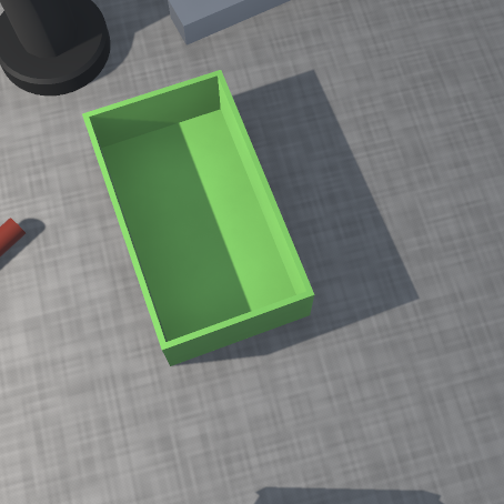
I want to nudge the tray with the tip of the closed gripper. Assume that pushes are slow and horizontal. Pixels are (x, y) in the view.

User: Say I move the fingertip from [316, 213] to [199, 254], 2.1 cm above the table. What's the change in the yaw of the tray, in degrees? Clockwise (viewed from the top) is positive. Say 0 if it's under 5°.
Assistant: 29

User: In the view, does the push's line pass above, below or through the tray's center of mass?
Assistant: Below it

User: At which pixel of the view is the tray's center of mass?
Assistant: [196, 218]

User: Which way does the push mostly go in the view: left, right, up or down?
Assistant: left
